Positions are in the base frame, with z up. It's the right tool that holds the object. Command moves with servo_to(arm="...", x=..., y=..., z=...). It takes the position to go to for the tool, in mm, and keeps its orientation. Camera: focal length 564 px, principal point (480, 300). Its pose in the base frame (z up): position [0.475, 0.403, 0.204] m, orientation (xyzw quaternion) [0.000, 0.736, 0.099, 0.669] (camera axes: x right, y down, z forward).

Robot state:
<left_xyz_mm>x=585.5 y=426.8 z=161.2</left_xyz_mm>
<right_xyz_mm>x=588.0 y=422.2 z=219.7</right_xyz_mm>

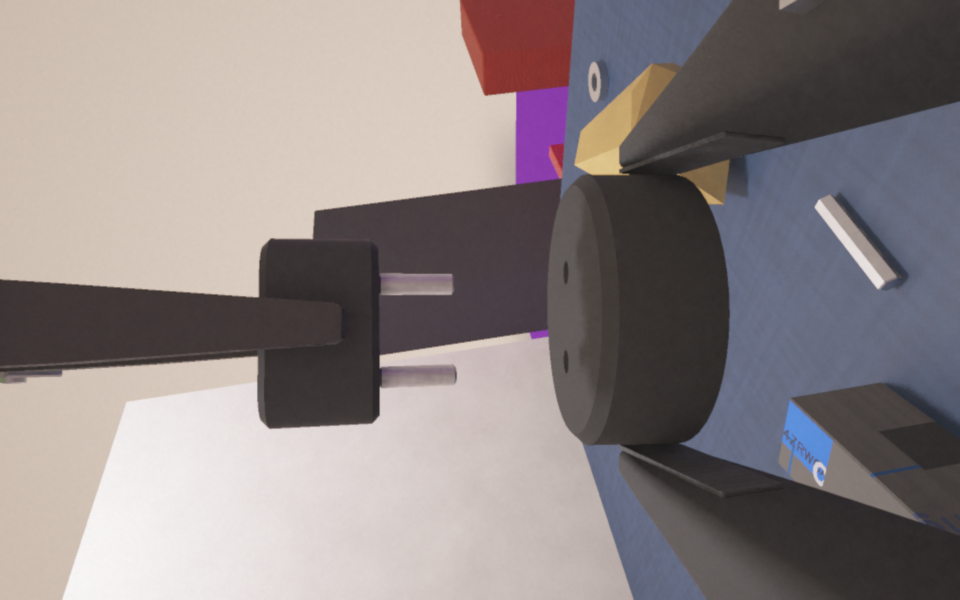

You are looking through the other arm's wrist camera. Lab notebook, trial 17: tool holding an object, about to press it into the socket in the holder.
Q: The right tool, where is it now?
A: x=588.0 y=422.2 z=219.7

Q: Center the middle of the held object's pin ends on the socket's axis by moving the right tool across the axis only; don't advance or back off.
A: servo_to(arm="right", x=589.4, y=420.1, z=219.4)

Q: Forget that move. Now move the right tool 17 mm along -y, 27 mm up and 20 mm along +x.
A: servo_to(arm="right", x=608.0, y=405.2, z=246.7)
